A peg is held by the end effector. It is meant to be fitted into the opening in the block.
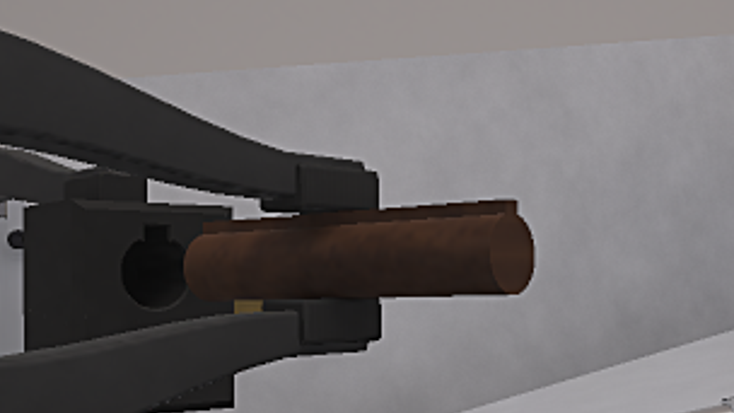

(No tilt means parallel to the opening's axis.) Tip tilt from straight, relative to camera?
13° toward the camera.
